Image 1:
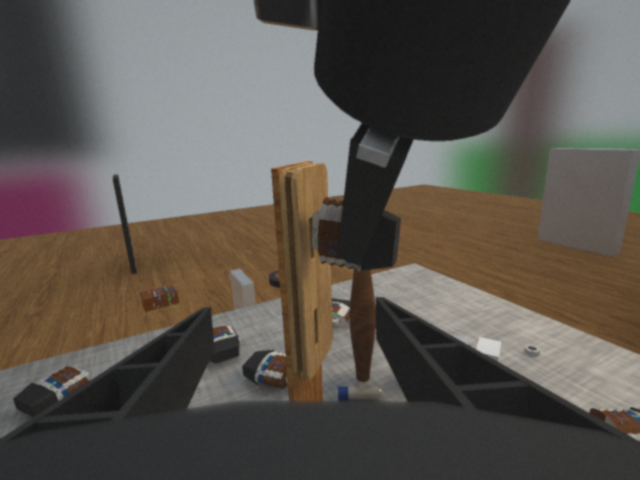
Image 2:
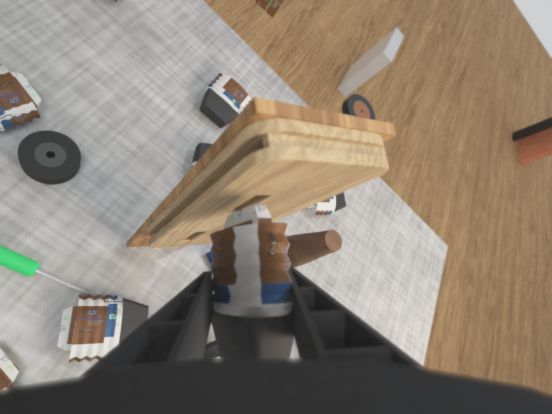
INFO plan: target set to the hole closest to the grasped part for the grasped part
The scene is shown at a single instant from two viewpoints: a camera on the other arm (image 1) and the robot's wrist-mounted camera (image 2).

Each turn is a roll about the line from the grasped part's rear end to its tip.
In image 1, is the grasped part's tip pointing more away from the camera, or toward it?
away
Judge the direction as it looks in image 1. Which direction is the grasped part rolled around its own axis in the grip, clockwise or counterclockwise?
clockwise
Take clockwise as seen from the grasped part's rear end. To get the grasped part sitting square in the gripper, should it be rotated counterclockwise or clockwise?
counterclockwise
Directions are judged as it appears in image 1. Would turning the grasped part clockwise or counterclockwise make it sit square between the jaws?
counterclockwise
